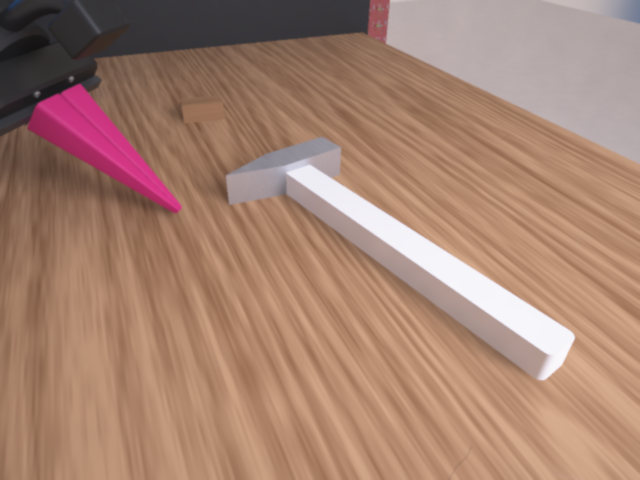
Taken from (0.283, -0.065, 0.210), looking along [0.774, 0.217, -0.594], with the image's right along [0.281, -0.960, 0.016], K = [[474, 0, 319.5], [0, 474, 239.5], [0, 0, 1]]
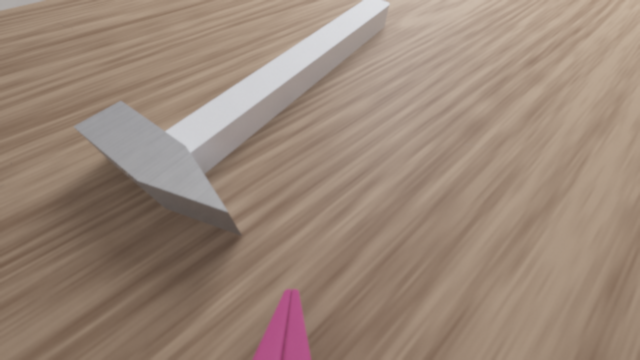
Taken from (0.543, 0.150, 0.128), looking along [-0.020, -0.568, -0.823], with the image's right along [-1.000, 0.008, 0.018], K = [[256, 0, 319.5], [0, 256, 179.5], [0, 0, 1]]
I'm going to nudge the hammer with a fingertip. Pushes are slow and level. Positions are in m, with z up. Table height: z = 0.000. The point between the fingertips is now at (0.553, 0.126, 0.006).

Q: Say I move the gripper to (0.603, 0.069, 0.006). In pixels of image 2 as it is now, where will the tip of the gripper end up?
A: (208, 185)

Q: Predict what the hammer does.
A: It slides along with almost no turn.
